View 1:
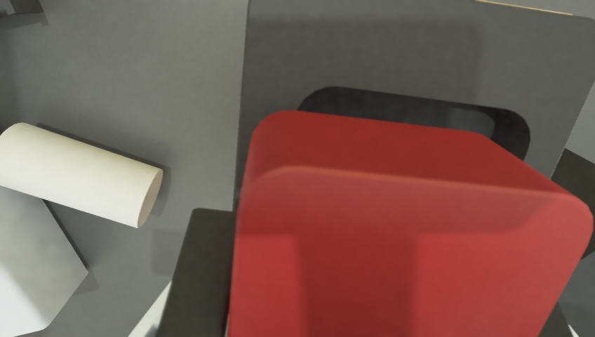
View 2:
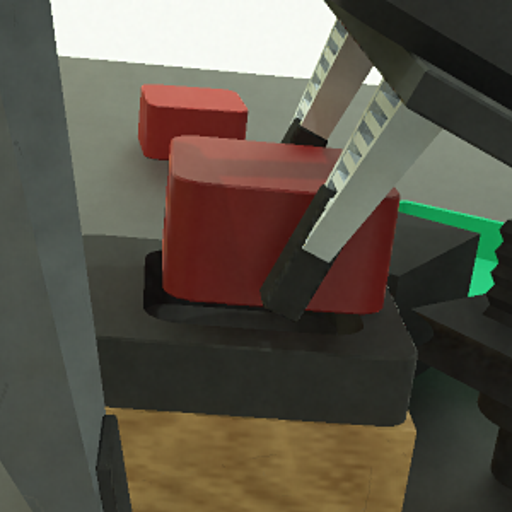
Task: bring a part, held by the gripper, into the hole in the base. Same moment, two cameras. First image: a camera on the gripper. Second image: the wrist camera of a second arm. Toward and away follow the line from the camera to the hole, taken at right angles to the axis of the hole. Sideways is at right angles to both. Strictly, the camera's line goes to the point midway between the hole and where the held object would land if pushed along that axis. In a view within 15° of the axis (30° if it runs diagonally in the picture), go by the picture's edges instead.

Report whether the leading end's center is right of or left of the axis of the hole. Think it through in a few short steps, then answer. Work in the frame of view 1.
Leading end at [358, 229], hole at [393, 206]
Gap along the axis ≈ 6.2 mm
Pushed straight in, it lands at [353, 212]
Its miss has a component of 39.8 px left
Scale that way ≈ 4.99 px/mm
Offset = 39.8 / 4.99 = 8.0 mm
Answer: left
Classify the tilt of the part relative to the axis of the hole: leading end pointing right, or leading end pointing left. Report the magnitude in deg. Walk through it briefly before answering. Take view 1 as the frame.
Leading end at [358, 229]
20 mm back along its center line: [386, 311]
If it were straight, that would be at [381, 310]
The difference has a component of 4.9 px right
At about 7.22 px/mm, that's 4.9 / 7.22 = 0.7 mm
Its back end leans asin(0.7 / 20) = 2° that way, so its leading end points left
Answer: 2 degrees left
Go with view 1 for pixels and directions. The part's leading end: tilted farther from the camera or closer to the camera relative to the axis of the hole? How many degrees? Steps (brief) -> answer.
Leading end at [358, 229]
20 mm back along its center line: [386, 311]
If it were straight, that would be at [381, 310]
The difference has a component of 2.4 px farther from the camera
At about 5.44 px/mm, that's 2.4 / 5.44 = 0.4 mm
Its back end leans asin(0.4 / 20) = 1° that way, so its leading end points closer to the camera
Answer: 1 degree closer
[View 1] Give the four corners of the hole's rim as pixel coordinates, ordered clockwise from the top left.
[299, 80], [543, 113], [465, 301], [271, 281]
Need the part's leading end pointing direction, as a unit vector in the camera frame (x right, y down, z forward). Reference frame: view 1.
[-0.05, -0.42, 0.91]
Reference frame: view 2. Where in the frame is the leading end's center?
[267, 274]
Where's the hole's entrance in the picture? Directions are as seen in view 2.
[249, 289]
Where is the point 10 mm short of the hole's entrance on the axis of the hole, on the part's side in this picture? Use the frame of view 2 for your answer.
[254, 244]
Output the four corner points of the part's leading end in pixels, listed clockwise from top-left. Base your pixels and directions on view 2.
[163, 238], [354, 254], [385, 316], [165, 299]
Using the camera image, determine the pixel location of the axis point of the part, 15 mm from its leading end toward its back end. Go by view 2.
[275, 202]
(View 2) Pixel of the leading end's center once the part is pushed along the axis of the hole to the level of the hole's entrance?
[263, 303]
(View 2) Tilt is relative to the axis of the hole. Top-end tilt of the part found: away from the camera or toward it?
The top end is tilted 2° away from the camera.
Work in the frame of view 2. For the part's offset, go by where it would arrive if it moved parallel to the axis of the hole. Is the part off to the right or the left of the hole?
It's off to the right.
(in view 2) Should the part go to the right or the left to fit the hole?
It should go to the left.
